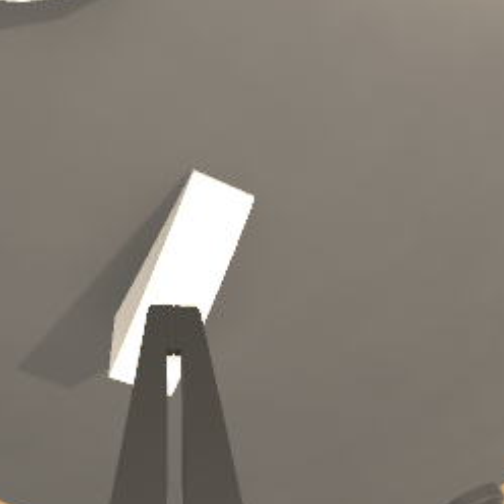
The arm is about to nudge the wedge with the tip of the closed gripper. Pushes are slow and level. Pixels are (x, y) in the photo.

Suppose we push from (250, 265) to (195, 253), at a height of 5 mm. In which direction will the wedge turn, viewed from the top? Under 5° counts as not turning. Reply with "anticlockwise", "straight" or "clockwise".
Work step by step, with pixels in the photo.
In the photo, it goes mostly left.
The center of mass is at (169, 299). Projected to the push's height, it's at (168, 287).
The push's line passes above the center of mass.
Pushing left, above the center of mass, turns it counterclockwise.
Answer: anticlockwise
